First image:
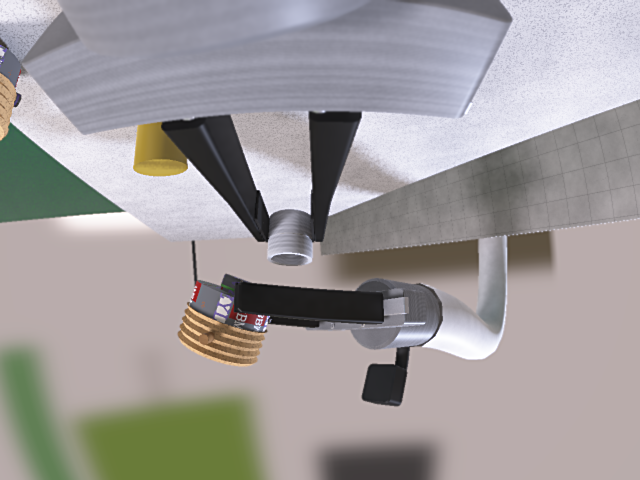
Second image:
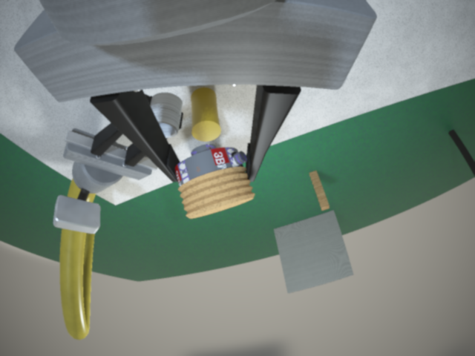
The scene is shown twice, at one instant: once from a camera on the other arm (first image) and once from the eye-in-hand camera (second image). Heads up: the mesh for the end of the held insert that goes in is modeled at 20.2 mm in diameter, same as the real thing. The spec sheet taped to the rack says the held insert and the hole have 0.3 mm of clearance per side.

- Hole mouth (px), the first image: (289, 259)
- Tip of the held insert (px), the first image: (240, 278)
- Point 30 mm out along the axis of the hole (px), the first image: (288, 312)
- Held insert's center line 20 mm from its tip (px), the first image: (229, 309)
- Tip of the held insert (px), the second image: (203, 149)
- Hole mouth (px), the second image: (161, 129)
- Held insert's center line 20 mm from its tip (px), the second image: (210, 173)
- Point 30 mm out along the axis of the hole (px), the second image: (154, 168)
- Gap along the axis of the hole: 8.5 mm
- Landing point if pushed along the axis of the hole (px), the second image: (204, 139)
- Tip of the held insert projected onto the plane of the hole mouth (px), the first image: (241, 265)
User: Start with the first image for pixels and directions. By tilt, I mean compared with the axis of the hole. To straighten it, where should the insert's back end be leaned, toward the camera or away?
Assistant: It should be leaned toward the camera.
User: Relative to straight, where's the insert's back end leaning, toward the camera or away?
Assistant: It's leaning away from the camera.
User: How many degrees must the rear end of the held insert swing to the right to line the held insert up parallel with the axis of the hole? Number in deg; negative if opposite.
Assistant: 16.4
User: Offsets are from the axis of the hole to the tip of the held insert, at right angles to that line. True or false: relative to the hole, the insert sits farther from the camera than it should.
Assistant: True
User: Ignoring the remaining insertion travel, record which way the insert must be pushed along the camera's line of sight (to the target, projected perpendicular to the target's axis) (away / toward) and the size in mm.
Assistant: Toward, 18.4 mm
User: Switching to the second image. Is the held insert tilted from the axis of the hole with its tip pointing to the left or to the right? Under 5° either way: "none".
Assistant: Left
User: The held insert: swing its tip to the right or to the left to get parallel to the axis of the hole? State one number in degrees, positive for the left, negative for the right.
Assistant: -21.1
